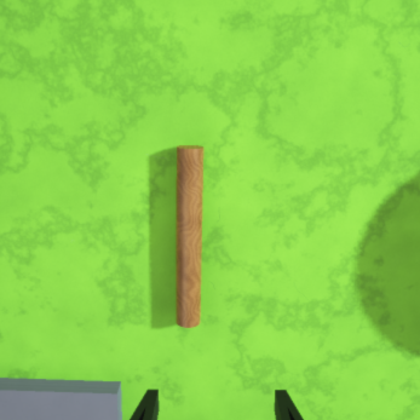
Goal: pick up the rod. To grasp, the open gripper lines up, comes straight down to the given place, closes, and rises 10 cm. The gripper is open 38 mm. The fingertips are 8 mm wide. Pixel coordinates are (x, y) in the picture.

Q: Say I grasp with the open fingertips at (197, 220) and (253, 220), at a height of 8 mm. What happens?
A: A finger hits the rod on the way in.
